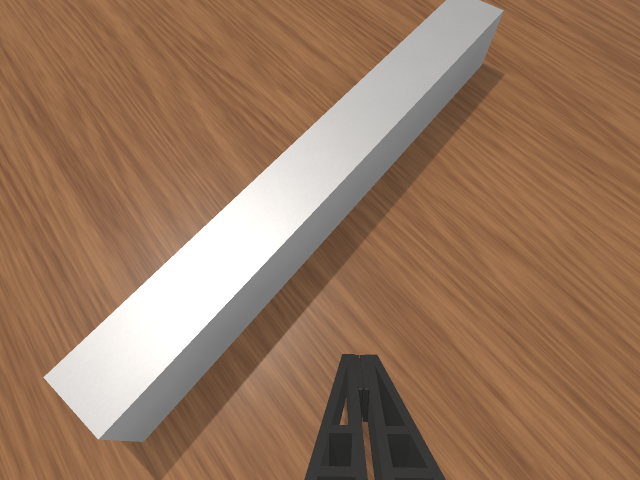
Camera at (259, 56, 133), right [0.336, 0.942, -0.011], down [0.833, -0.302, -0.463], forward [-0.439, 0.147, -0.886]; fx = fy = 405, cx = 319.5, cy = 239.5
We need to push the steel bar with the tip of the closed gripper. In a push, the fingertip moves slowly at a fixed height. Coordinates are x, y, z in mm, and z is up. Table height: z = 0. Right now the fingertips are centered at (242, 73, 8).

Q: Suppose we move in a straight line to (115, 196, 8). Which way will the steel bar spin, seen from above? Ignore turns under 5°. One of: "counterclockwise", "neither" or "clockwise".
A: neither
